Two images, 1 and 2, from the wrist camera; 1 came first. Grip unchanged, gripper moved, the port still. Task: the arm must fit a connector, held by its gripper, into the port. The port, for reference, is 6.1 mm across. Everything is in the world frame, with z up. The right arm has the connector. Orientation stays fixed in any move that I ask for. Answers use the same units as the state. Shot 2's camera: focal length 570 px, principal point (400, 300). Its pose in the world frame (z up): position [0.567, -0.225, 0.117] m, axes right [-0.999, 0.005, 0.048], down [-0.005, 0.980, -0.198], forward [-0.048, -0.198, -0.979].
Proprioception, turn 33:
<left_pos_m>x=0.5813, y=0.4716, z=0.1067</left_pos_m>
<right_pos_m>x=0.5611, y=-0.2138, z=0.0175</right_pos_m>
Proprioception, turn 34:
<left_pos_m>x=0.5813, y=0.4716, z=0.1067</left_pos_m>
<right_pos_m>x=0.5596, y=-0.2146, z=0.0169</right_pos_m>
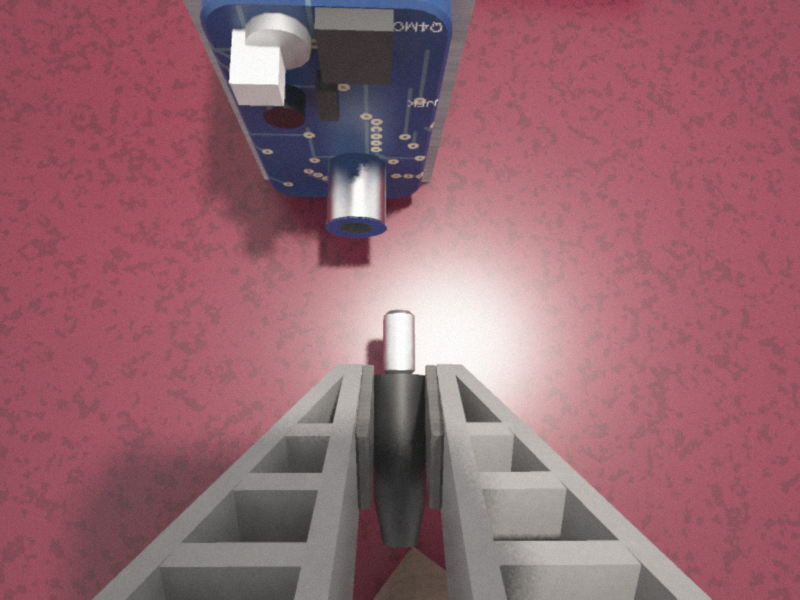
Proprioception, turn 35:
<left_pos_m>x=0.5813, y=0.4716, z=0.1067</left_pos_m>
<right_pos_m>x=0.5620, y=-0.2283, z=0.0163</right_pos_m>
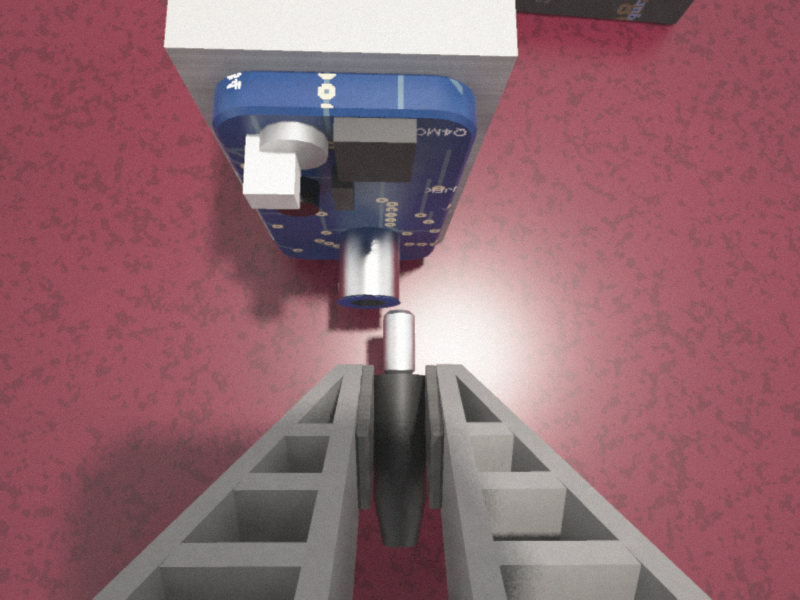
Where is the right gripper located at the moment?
x=0.5620, y=-0.2283, z=0.0163
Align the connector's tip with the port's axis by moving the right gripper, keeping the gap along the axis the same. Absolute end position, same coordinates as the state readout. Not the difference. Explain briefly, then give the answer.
Now at x=0.5620, y=-0.2283, z=0.0163
Move by x=0.0052, y=0.0000, z=-0.0004
x: 0.5620 + 0.0052 = 0.5672
y: -0.2283 + 0.0000 = -0.2283
z: 0.0163 - 0.0004 = 0.0159
Final answer: x=0.5672, y=-0.2283, z=0.0159
